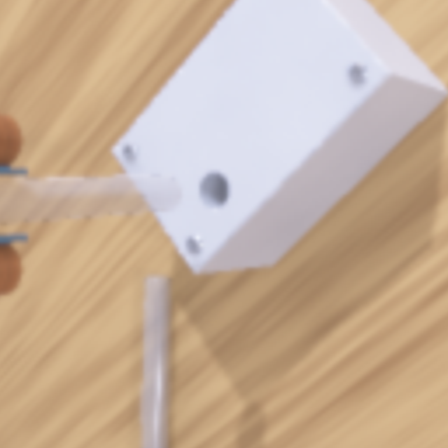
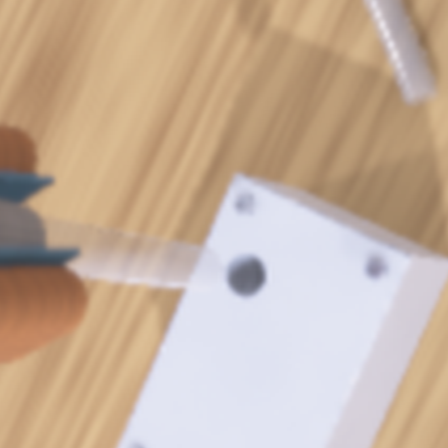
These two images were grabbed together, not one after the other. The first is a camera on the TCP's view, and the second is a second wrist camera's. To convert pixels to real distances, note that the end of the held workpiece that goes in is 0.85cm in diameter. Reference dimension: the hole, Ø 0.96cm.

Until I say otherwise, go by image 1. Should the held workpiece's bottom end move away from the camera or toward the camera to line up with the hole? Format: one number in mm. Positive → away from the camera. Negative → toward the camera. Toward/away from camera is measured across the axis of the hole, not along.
-0.1
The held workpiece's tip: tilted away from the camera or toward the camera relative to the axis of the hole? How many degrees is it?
0 deg
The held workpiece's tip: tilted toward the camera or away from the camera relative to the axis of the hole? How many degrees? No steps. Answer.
0 deg
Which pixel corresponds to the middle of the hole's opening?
[214, 190]
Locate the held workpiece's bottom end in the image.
[169, 192]
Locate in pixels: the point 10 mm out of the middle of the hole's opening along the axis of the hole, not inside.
[190, 189]
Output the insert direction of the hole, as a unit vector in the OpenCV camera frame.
[0.55, 0.00, 0.84]
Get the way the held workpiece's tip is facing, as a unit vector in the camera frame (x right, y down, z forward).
[0.55, -0.05, 0.83]
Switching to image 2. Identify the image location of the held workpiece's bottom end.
[205, 269]
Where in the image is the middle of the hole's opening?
[245, 275]
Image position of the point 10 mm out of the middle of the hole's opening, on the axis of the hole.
[225, 274]
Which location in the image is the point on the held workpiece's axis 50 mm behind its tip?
[47, 245]
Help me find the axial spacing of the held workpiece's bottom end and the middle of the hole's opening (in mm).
18.1 mm
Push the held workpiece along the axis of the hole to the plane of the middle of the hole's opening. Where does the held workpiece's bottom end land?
[244, 271]
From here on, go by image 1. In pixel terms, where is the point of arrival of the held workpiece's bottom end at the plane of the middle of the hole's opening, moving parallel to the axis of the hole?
[214, 193]
